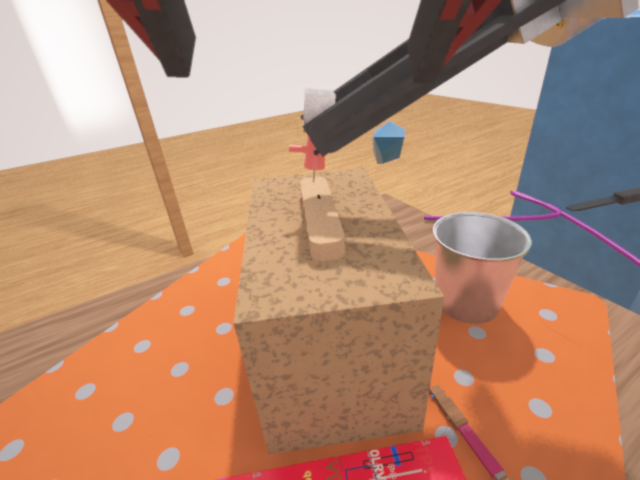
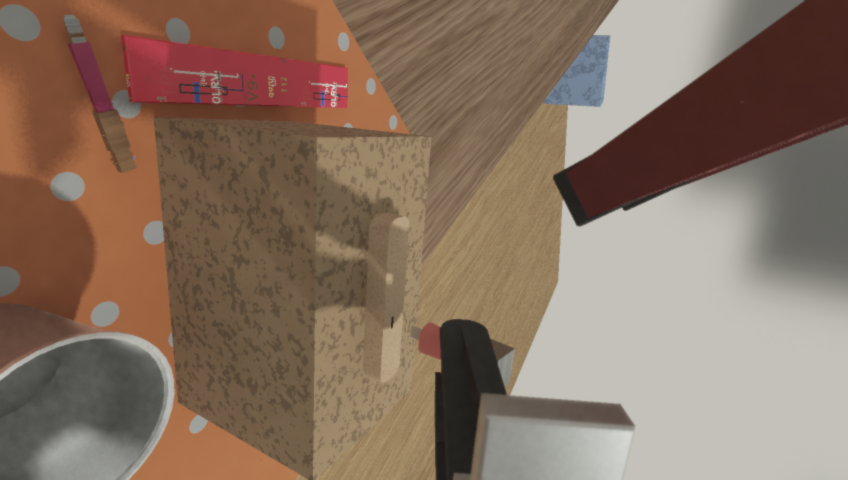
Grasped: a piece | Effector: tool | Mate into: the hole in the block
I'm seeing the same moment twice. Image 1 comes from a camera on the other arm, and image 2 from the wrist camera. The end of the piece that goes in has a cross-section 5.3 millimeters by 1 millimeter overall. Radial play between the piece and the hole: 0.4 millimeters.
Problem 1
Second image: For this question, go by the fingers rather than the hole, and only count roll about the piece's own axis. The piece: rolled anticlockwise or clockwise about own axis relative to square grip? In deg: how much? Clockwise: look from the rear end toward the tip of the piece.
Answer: Hard to tell from this view: somewhere between 24 degrees clockwise and 5 degrees anticlockwise. A closer look or another angle would help.

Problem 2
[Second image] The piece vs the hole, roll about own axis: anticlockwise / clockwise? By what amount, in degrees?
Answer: Hard to tell from this view: probably between 13 degrees clockwise and 15 degrees anticlockwise. I'd look again from closer, or from another side.

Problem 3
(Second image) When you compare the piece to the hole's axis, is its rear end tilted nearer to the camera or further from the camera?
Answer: Nearer

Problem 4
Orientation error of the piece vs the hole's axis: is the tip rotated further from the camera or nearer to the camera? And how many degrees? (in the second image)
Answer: 7 degrees further

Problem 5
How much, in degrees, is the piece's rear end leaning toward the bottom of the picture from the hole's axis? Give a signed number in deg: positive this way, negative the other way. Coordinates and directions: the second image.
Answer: 4

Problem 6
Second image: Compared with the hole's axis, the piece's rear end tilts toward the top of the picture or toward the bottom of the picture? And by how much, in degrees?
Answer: 4 degrees down

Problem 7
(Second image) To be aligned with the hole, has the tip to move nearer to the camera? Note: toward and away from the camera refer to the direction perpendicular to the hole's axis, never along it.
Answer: Yes
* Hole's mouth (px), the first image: [318, 196]
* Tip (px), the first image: [313, 180]
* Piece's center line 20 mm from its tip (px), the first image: [315, 145]
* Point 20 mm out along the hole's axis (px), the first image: [316, 163]
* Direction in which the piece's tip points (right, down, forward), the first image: [-0.08, 0.86, 0.50]
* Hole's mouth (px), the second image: [392, 322]
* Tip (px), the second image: [411, 330]
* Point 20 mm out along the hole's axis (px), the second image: [430, 335]
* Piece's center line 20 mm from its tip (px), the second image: [447, 346]
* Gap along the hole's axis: 9.1 mm
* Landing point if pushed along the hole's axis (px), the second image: [394, 325]
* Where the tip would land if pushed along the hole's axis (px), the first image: [314, 195]
